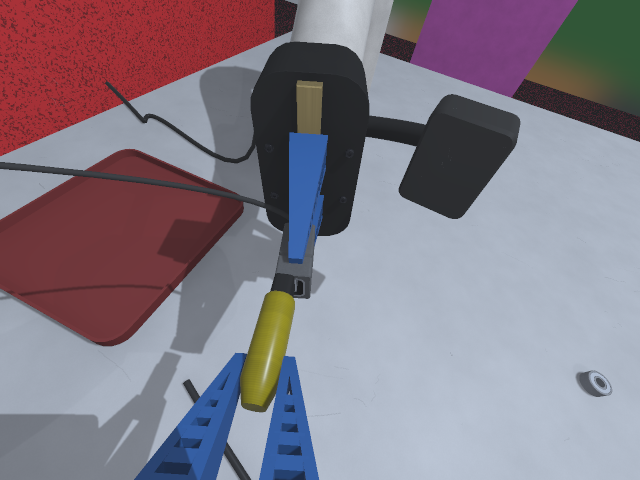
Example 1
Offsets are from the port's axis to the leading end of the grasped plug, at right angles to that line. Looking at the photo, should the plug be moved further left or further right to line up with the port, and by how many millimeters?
Further right, 4 mm

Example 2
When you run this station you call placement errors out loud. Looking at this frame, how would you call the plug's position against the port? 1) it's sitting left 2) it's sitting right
1

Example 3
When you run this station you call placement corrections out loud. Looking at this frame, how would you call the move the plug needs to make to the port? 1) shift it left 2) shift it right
2

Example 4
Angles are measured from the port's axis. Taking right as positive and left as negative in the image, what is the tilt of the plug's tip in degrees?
4°

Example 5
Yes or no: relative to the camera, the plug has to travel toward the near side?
No

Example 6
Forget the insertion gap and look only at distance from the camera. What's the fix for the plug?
Move it away from the camera.

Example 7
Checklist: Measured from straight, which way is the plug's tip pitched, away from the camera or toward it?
The tip is pitched 2° away from the camera.

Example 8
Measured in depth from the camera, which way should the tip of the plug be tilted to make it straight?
Toward the camera
